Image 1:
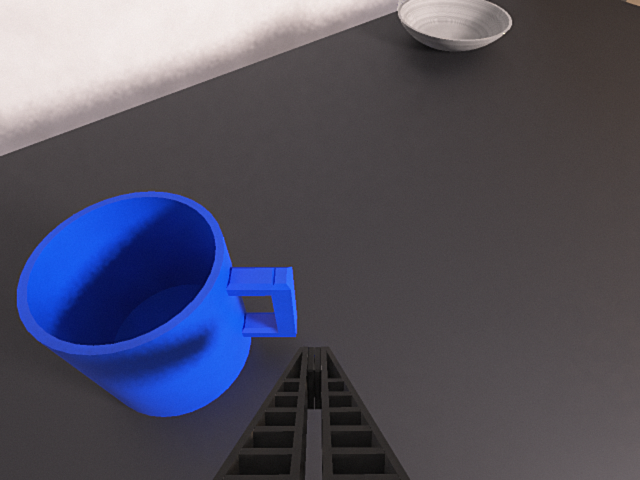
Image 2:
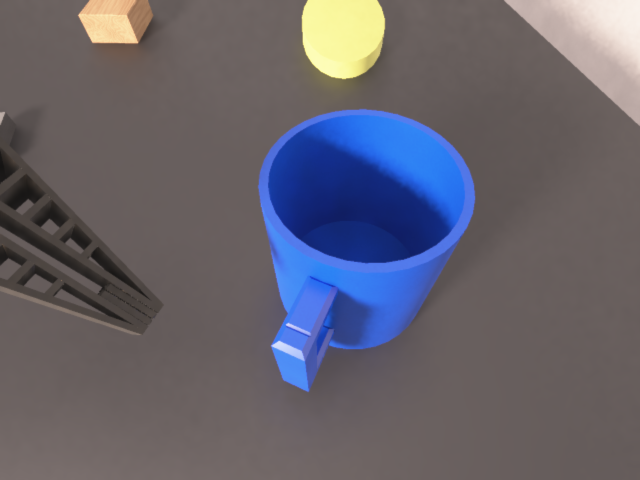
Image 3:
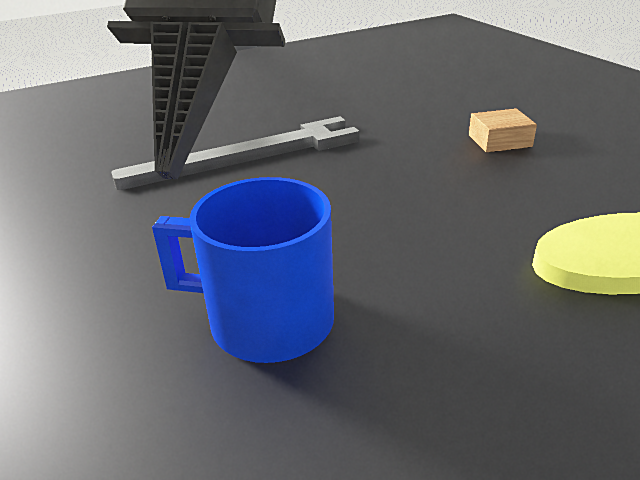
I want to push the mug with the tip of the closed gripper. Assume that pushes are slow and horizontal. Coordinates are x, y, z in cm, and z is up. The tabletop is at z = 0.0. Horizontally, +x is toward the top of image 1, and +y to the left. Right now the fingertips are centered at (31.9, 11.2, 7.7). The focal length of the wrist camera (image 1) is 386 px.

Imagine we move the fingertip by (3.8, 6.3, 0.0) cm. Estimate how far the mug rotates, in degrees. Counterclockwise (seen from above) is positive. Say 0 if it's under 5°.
0

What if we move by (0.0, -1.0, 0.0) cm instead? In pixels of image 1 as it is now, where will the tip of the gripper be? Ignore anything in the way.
(341, 364)

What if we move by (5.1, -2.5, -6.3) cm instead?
(361, 316)

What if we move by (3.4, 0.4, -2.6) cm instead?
(307, 314)

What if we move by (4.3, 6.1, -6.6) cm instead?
(208, 333)

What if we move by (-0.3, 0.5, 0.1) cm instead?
(301, 373)

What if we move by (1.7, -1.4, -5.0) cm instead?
(343, 368)

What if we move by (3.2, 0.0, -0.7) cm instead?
(315, 296)

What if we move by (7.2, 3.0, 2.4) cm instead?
(245, 177)
